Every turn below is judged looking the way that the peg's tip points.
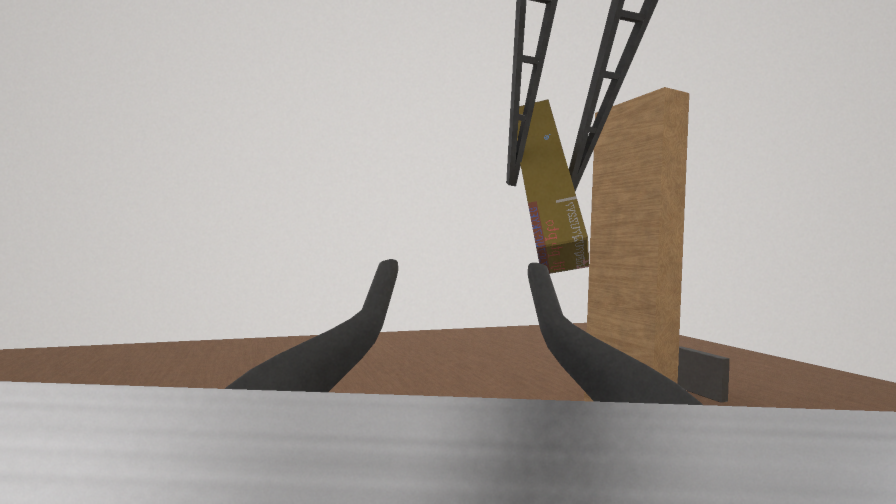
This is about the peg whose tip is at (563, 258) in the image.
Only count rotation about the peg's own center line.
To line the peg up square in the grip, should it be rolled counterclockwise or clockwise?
counterclockwise
